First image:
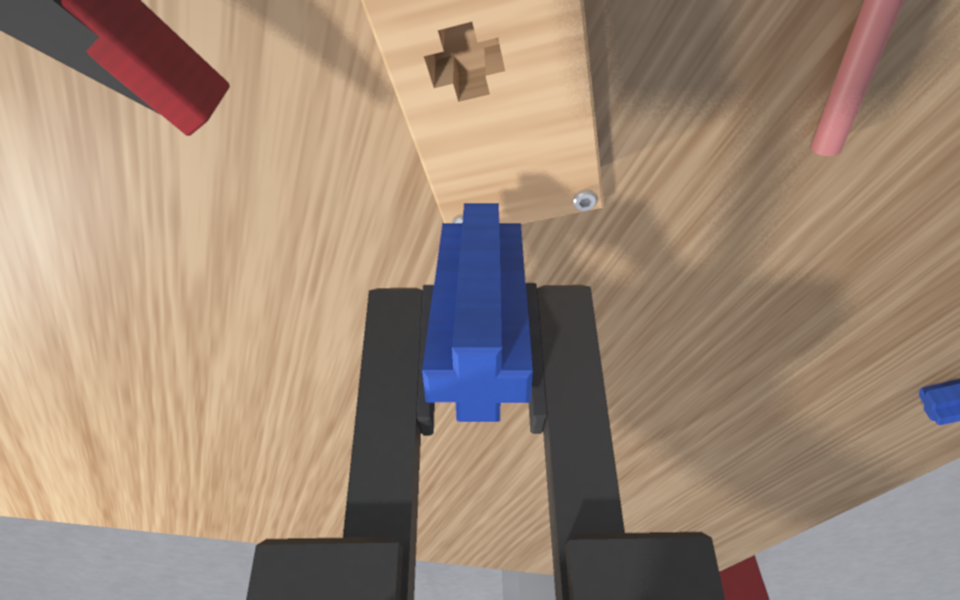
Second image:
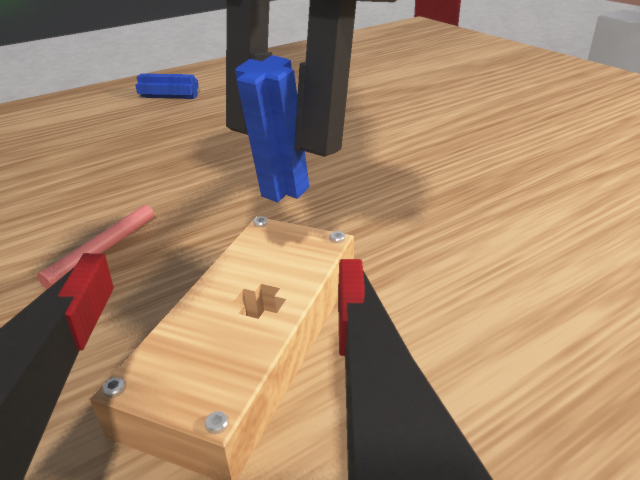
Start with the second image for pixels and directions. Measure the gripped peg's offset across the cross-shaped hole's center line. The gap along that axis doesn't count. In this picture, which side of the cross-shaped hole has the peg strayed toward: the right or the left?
It has strayed toward the right.
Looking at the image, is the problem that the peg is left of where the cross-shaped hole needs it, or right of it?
It's right of it.
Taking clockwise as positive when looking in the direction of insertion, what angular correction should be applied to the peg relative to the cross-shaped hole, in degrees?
-13°
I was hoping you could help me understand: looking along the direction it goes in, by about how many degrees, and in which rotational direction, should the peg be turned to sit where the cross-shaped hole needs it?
13° counterclockwise
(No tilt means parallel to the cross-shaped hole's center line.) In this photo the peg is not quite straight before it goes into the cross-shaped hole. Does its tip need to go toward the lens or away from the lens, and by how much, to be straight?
Toward the lens, 8°
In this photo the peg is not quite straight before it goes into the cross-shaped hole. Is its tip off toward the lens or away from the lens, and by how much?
Away from the lens, 8°
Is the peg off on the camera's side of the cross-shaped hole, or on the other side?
the other side
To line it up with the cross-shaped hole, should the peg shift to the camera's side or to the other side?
the camera's side
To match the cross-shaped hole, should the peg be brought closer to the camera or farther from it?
Closer
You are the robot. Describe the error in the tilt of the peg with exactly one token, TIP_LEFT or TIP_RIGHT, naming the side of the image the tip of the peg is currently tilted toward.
TIP_RIGHT
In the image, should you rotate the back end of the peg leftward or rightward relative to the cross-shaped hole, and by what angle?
Rightward, 4°
